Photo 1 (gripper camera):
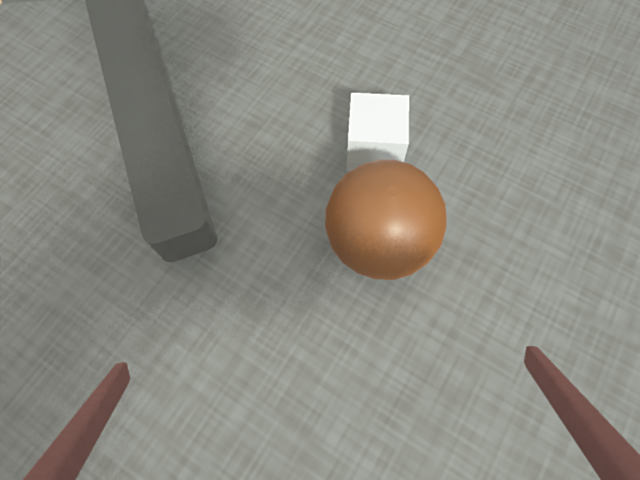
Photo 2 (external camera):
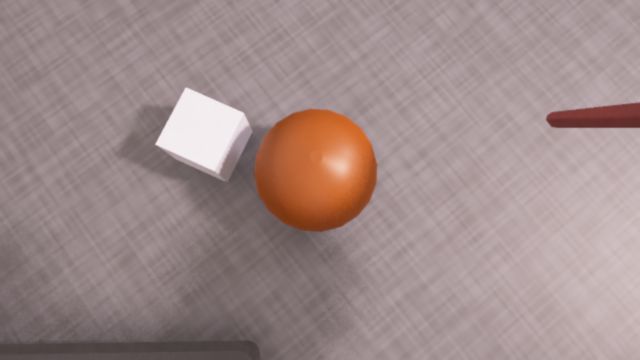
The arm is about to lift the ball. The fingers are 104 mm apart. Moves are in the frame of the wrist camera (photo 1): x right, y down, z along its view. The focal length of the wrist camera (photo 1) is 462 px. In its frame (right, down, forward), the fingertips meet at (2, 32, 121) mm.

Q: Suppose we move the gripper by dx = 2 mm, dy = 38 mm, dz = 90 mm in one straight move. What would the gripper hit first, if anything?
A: The table

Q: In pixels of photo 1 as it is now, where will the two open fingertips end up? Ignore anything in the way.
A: (214, 397) and (441, 388)
